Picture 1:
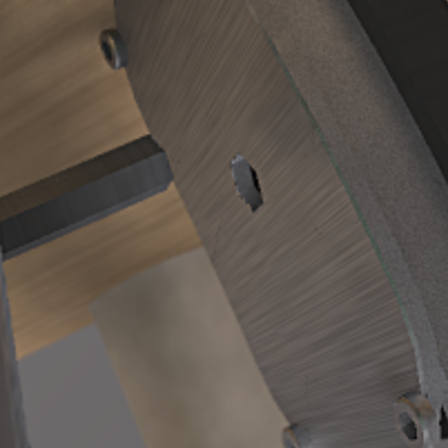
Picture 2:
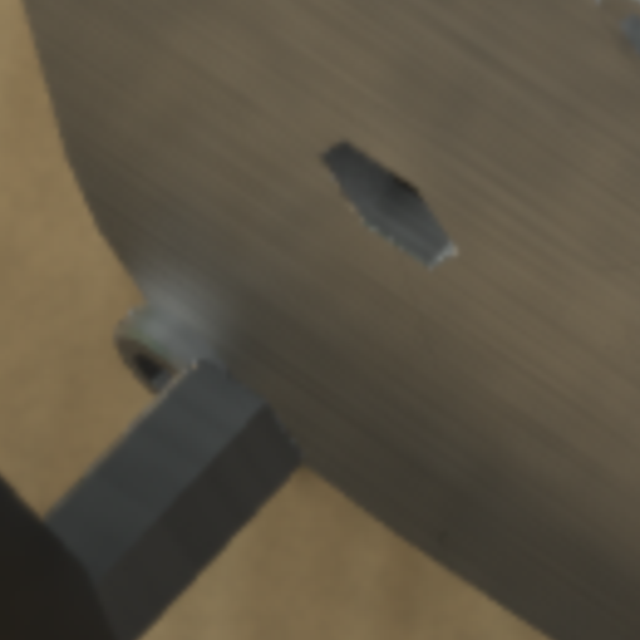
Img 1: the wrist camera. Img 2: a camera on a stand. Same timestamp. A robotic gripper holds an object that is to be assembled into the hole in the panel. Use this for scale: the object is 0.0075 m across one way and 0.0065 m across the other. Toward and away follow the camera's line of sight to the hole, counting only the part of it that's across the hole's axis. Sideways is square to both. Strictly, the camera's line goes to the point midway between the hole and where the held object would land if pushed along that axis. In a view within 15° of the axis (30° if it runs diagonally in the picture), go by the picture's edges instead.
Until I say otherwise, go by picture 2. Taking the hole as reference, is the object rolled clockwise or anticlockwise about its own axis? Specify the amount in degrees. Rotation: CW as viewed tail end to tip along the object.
0°
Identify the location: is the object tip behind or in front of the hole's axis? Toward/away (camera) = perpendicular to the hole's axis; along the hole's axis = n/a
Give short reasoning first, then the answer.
Picture 2: tip at (244, 413), hole at (387, 204)
Picture 1: tip at (159, 161), hole at (246, 183)
Let g be the gap along the axis, d the offset away from picture 2's camera, and s the offset to the right in picture 2
s ≈ 1.6 mm
In picture 2 it looks 11.3 mm out along the axis: 0.94 g + 0.35 d = 11.3
In picture 1 it looks -6.5 mm across the axis (down is positive): -0.97 d - 0.23 s = -6.5
Solving: g = 9.7 mm, d = 6.3 mm
Final answer: Behind
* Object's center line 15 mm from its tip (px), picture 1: (51, 208)
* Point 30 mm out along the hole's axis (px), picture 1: (29, 270)
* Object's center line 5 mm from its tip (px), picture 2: (172, 490)
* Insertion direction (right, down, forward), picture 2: [0.58, -0.74, 0.34]
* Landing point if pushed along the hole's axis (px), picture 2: (381, 264)
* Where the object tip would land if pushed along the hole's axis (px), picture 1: (226, 135)
